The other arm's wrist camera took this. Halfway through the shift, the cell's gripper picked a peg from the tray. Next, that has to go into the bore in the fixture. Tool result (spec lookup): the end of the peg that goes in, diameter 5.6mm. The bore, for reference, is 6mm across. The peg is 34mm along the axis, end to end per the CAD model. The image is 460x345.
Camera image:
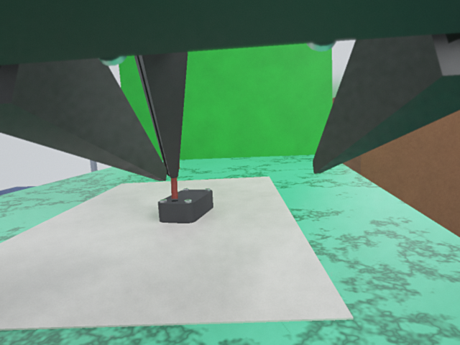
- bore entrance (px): (174, 200)
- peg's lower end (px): (174, 198)
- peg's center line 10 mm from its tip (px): (174, 187)
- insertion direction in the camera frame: [0.05, 0.99, 0.14]
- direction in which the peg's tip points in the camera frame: [0.05, 1.00, -0.06]
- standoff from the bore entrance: 1.9 mm
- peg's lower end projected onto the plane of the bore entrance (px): (174, 200)
